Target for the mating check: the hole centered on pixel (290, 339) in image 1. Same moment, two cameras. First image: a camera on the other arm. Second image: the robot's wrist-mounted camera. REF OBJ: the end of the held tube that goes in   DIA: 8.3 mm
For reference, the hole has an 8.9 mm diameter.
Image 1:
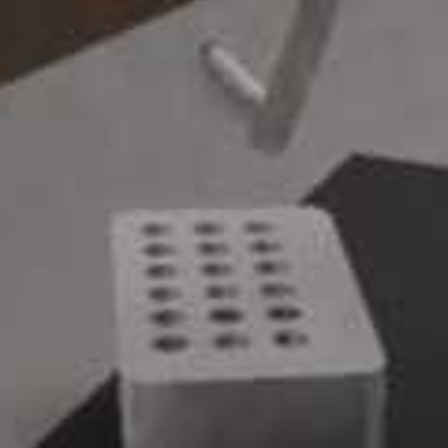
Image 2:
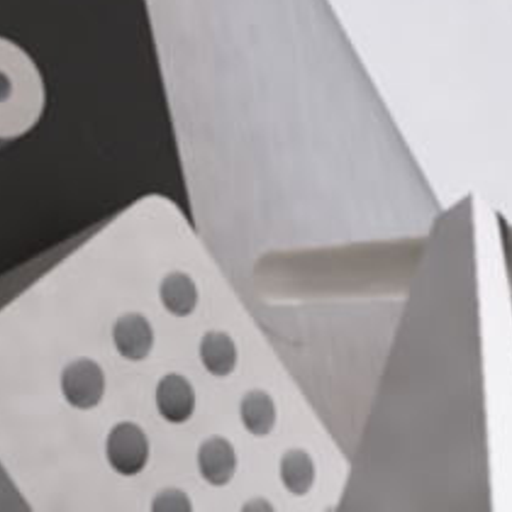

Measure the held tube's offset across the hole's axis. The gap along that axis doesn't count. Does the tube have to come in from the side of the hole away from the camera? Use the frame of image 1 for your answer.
No

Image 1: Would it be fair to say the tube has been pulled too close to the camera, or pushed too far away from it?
pulled

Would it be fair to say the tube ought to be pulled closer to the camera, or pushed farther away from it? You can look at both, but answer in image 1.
pushed

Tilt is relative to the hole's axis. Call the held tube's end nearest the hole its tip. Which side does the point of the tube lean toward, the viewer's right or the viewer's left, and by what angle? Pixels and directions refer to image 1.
The viewer's left, 21°

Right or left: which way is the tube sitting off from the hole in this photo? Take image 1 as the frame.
left

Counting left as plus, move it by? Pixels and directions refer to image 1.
-6 mm

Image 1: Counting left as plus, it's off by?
6 mm

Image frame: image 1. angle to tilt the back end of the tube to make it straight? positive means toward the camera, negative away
+6°

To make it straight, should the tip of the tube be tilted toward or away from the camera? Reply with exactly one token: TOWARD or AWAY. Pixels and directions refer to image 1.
AWAY

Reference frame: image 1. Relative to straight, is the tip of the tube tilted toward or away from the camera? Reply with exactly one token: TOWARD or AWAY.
TOWARD
